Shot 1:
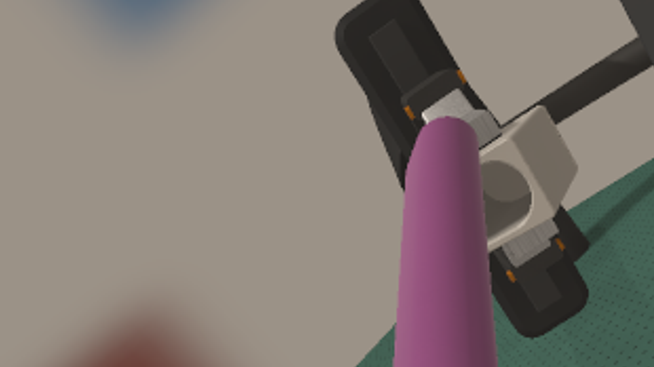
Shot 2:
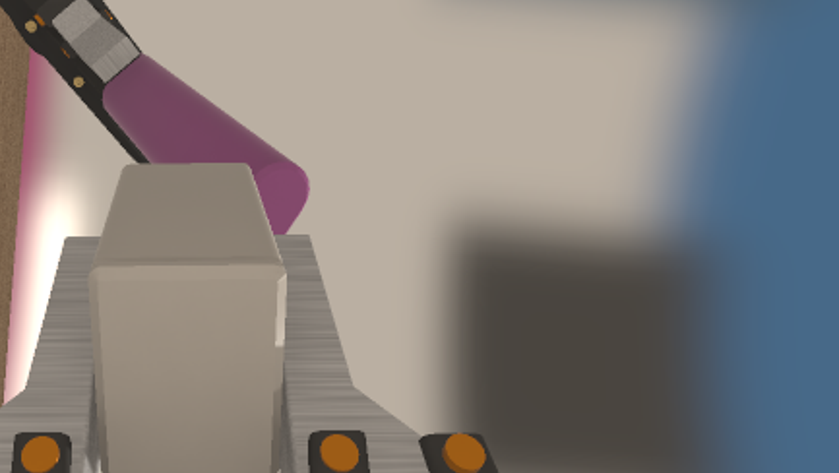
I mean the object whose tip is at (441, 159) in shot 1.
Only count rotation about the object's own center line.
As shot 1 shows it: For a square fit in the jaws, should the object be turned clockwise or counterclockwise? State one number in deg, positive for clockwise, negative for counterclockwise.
-20
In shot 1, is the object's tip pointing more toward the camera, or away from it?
away
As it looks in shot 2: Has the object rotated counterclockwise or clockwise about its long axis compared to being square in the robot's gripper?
counterclockwise
